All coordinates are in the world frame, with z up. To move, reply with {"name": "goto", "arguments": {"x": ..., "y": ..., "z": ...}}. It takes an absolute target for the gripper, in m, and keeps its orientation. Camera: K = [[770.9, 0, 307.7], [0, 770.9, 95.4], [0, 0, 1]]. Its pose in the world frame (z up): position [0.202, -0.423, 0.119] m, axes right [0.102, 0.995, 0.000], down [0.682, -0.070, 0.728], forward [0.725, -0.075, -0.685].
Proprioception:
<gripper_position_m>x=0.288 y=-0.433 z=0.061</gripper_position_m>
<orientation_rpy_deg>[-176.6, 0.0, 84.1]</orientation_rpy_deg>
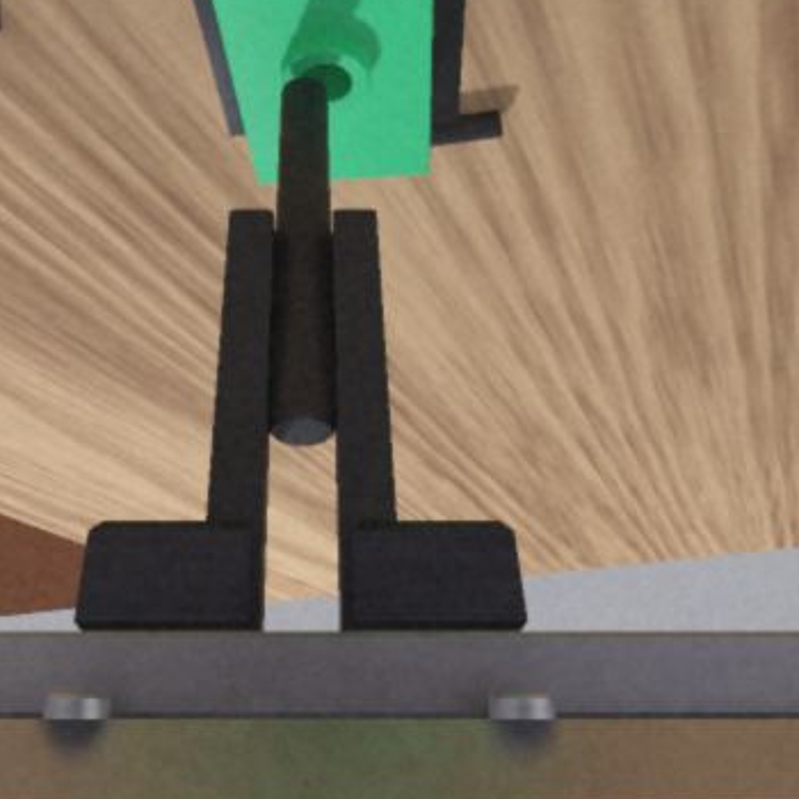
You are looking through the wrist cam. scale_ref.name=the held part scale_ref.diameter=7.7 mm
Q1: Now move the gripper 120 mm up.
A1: {"name": "goto", "arguments": {"x": 0.288, "y": -0.433, "z": 0.181}}

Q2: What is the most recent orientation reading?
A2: [-176.6, 0.0, 84.1]

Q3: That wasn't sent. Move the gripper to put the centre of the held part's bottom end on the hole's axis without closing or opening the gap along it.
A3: {"name": "goto", "arguments": {"x": 0.289, "y": -0.429, "z": 0.061}}
